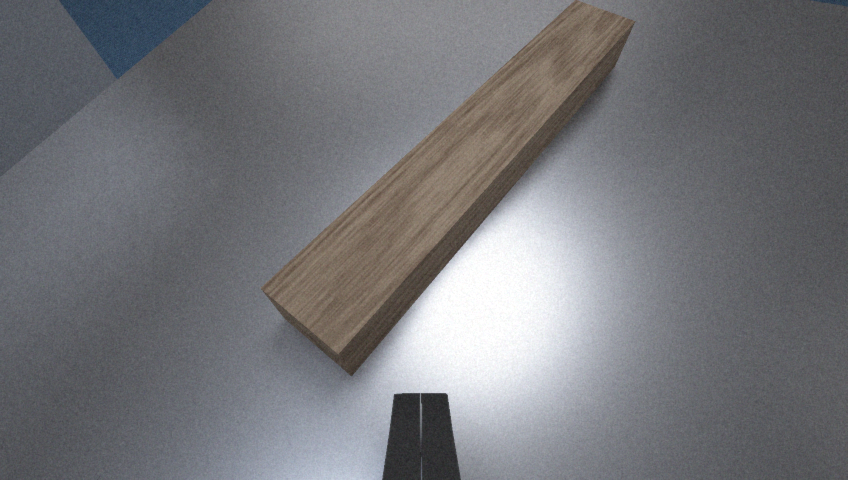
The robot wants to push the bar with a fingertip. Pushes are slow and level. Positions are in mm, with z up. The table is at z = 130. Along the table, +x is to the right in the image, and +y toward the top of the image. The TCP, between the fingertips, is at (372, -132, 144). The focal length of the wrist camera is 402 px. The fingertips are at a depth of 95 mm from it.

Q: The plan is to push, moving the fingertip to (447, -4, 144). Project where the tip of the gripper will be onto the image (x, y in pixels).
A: (606, 67)

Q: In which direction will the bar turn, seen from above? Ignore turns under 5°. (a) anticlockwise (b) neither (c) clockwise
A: b

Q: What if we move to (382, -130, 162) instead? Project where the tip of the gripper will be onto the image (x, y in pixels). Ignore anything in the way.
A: (468, 373)

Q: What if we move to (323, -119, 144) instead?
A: (226, 348)
